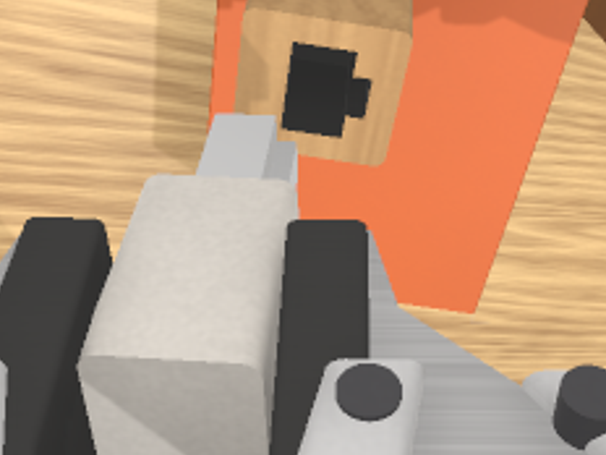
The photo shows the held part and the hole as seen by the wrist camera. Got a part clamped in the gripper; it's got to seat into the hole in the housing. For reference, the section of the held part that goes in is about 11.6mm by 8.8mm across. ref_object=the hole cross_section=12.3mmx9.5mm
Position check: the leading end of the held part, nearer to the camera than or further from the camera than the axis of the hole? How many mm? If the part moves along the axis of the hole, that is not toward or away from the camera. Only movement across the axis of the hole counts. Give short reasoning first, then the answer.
Tip at (248, 157), hole at (317, 91)
Gap along the axis ≈ 6.6 mm
Pushed straight in, it lands at (256, 121)
Its miss has a component of 39.8 px further from the camera
Scale that way ≈ 6.95 px/mm
Offset = 39.8 / 6.95 = 5.7 mm
=> further, 5.7 mm
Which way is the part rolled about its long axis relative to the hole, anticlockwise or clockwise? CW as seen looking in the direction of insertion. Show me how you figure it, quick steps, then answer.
Across its tip, its midline runs from (209, 155) to (287, 158)
Matched to the hole, that would run from (209, 150) to (287, 163)
So it's rolled about 9° anticlockwise
=> anticlockwise
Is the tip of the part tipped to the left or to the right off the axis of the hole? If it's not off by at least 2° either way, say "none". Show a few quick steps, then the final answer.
Tip at (248, 157)
30 mm back along its center line: (197, 355)
If it were straight, that would be at (204, 372)
The difference has a component of 8.3 px to the left
At about 11.49 px/mm, that's 8.3 / 11.49 = 0.7 mm
Its back end leans asin(0.7 / 30) = 1° that way, so its tip points to the right
=> none
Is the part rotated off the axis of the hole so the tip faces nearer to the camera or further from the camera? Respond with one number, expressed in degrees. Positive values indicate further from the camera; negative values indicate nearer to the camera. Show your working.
If it were straight, the part would be seen about 40° from end-on
It's seen about 36° from end-on
Its back end leans 40 - 36 = 4° nearer to the camera, so its tip points further from the camera
=> 4
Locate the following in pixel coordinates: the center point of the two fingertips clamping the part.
(208, 321)
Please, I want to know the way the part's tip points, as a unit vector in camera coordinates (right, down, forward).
[0.08, -0.59, 0.81]
